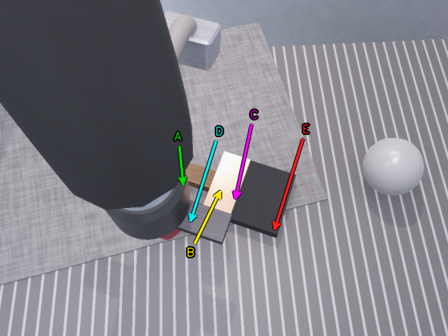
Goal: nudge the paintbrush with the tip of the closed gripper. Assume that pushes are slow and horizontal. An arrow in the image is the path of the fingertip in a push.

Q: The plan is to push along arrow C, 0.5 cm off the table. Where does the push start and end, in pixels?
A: From (251, 125) to (235, 198)

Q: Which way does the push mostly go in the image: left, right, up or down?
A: down

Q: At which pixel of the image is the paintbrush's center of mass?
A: (221, 184)

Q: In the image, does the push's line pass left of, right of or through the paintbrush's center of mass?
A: Right of it

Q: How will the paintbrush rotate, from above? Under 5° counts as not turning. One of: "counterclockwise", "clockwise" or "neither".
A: clockwise
